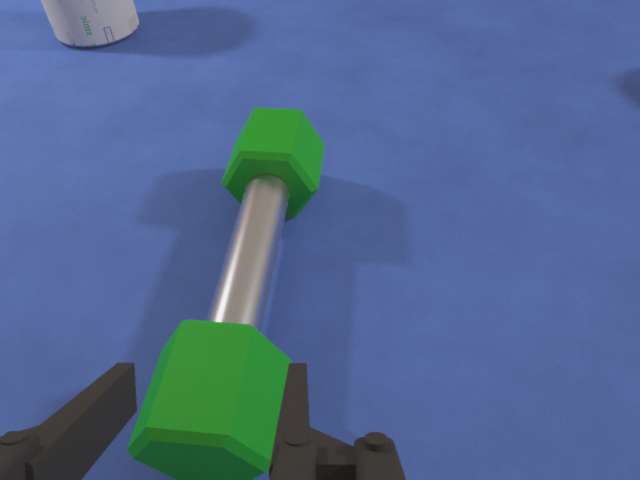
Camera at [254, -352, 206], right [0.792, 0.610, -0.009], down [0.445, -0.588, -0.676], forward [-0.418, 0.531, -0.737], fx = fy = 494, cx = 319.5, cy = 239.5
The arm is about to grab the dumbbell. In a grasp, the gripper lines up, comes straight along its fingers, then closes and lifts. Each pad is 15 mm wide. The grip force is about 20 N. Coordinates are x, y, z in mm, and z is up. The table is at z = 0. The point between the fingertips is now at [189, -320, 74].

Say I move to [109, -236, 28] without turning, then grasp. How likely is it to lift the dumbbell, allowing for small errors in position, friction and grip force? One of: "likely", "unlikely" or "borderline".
borderline

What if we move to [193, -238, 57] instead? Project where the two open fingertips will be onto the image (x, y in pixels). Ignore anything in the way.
[321, 257] and [433, 257]

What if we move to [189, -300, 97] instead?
[170, 293] and [331, 293]

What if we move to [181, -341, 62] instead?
[69, 445] and [221, 446]

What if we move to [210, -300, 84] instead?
[233, 359] and [393, 359]

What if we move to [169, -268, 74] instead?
[215, 247] and [338, 247]
